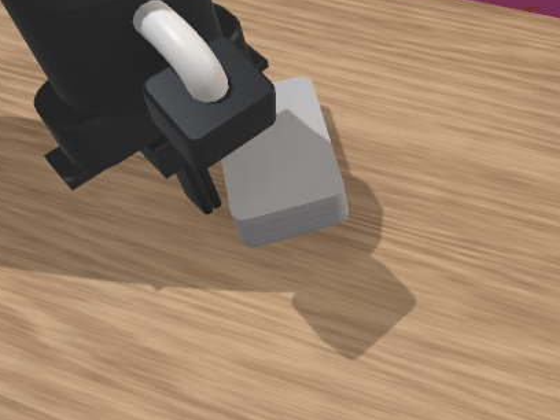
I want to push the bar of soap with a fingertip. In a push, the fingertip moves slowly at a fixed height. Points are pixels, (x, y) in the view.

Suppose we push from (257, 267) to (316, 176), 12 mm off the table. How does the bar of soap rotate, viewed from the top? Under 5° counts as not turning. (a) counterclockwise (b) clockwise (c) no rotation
a
